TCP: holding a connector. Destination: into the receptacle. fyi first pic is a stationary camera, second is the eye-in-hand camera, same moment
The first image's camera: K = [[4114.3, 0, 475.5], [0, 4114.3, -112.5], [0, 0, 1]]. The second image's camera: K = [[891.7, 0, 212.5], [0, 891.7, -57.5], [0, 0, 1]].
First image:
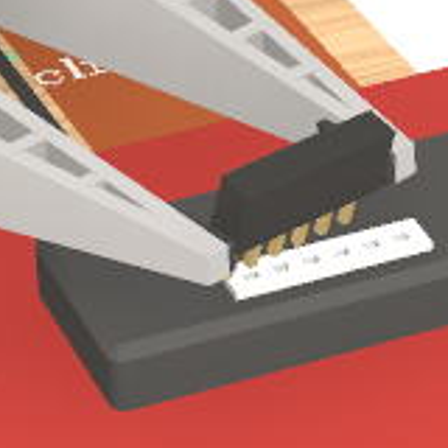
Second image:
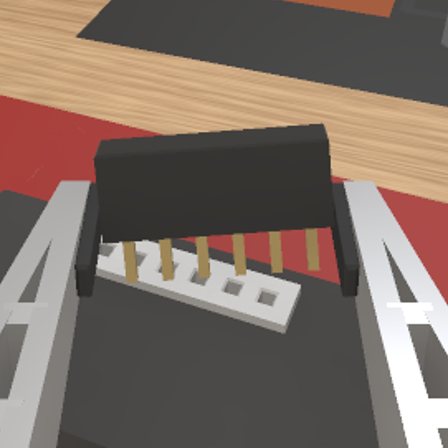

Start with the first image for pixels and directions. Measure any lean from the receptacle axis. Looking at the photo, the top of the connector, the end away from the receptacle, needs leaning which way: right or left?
left

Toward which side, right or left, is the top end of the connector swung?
right

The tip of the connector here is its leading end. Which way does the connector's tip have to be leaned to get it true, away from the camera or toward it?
Toward

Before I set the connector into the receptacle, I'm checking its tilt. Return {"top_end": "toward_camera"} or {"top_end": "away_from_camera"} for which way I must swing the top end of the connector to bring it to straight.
{"top_end": "away_from_camera"}

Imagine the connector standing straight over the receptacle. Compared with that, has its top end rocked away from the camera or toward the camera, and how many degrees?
Toward the camera, 8.1 degrees.

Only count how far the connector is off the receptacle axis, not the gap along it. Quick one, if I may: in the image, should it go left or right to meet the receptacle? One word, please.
right

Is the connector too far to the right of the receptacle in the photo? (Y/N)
N

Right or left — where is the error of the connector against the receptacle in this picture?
Left

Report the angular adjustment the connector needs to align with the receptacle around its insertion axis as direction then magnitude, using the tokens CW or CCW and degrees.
CW 21.5

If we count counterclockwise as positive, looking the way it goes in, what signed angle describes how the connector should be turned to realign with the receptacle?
-21.5°

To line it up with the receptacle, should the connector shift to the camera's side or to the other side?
the other side
